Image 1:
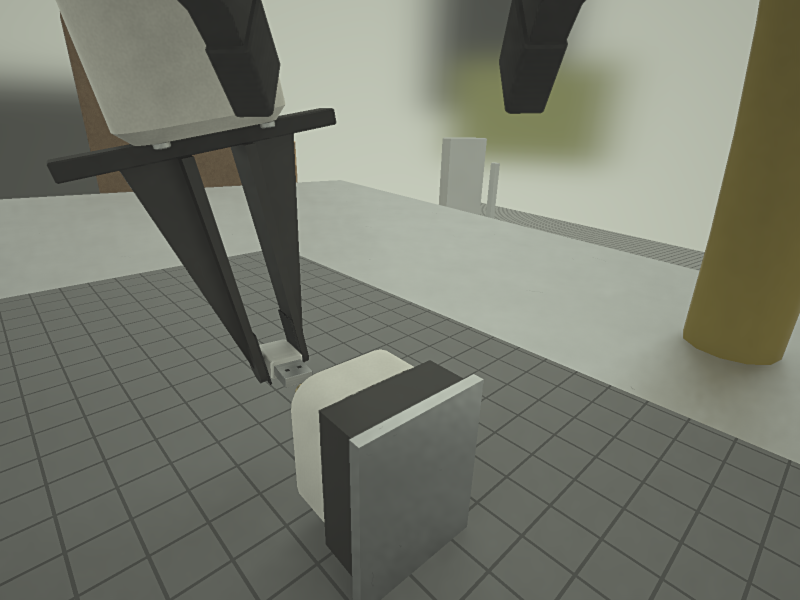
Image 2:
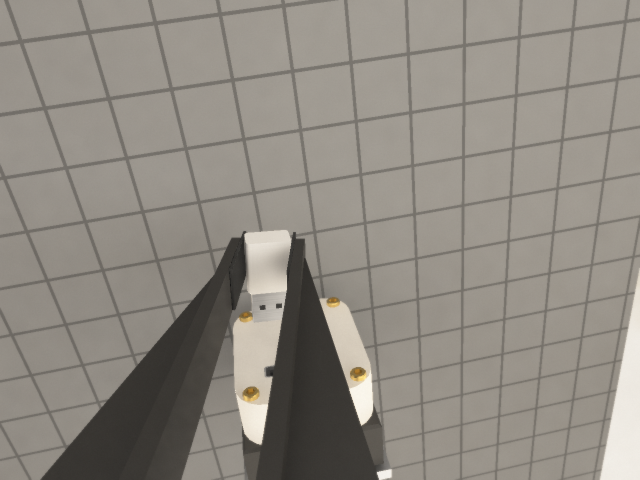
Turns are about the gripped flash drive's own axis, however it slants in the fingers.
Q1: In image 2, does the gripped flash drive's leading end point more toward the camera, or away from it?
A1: Away

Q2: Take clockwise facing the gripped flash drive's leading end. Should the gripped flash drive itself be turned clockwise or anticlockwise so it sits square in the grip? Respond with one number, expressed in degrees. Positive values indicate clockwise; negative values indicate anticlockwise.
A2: -13

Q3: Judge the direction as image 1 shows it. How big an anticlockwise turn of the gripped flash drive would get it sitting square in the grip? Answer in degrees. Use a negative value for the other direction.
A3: 13

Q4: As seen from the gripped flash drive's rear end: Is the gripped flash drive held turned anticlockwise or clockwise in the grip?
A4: Anticlockwise

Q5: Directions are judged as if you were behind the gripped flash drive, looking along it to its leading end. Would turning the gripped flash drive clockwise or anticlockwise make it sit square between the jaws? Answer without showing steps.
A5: Clockwise
